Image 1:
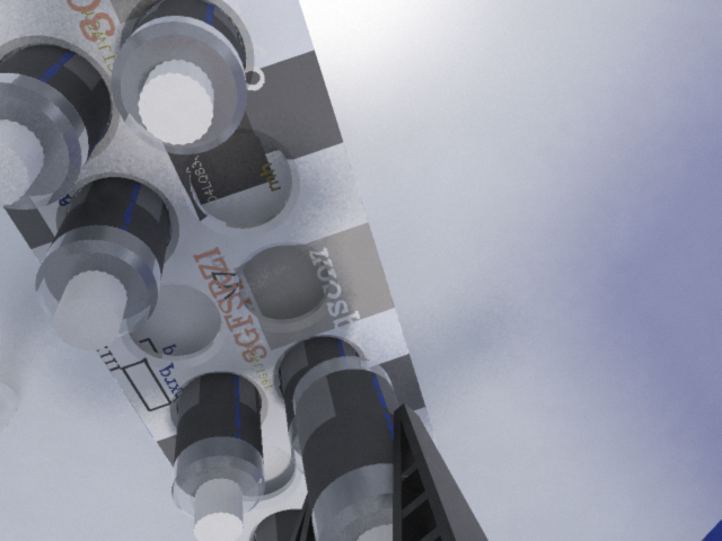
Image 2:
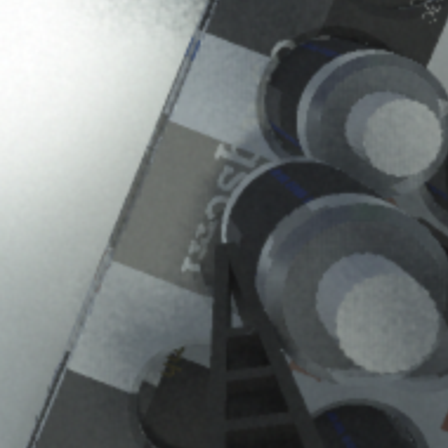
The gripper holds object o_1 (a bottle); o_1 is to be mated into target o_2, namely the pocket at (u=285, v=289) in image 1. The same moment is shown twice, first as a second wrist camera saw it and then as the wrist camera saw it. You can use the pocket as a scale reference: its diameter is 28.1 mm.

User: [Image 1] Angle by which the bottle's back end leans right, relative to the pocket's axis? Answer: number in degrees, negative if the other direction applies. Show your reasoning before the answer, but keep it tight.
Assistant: Leading end at (341, 391)
30 mm back along its center line: (364, 477)
If it were straight, that would be at (362, 476)
The difference has a component of 2.3 px right
At about 4.42 px/mm, that's 2.3 / 4.42 = 0.5 mm
Its back end leans asin(0.5 / 30) = 1° that way, so its leading end points left
Final answer: 1

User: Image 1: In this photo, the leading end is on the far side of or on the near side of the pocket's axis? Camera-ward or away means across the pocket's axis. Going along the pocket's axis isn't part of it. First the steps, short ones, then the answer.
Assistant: Image 1: leading end at (341, 391), pocket at (285, 289)
Image 2: leading end at (294, 228), pocket at (266, 259)
Let g be the gap along the axis, d the offset away from image 1's camera, and s the offset to the right in image 1
s ≈ 9.7 mm
In image 1 it looks 29.4 mm out along the axis: 0.51 g + 0.86 d - 0.04 s = 29.4
In image 2 it looks 7.2 mm across the axis (right is positive): 0.92 d - 0.4 s = 7.2
Solving: g = 38.1 mm, d = 12.0 mm
Final answer: Far side

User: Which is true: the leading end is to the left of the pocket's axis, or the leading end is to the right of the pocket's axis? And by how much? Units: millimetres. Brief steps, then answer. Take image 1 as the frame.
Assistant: Leading end at (341, 391), pocket at (285, 289)
Gap along the axis ≈ 38.0 mm
Pushed straight in, it lands at (322, 314)
Its miss has a component of 31.5 px right
Scale that way ≈ 3.23 px/mm
Offset = 31.5 / 3.23 = 9.8 mm
Final answer: Right, 9.8 mm

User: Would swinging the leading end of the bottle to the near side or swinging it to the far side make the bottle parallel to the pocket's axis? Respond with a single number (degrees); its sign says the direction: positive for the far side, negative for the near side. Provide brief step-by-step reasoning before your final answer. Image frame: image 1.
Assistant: Leading end at (341, 391)
30 mm back along its center line: (364, 477)
If it were straight, that would be at (362, 476)
The difference has a component of 1.3 px to the far side
At about 3.09 px/mm, that's 1.3 / 3.09 = 0.4 mm
Its back end leans asin(0.4 / 30) = 1° that way, so its leading end points to the near side
Final answer: 1
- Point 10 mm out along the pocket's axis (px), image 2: (275, 271)
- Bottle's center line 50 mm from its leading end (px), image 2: (366, 302)
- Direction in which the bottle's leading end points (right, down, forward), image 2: [0.05, -0.09, 0.99]
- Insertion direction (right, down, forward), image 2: [0.04, -0.11, 0.99]
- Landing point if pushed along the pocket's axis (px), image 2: (257, 187)

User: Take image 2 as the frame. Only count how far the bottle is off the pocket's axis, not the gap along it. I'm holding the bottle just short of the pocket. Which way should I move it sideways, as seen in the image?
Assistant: Right.
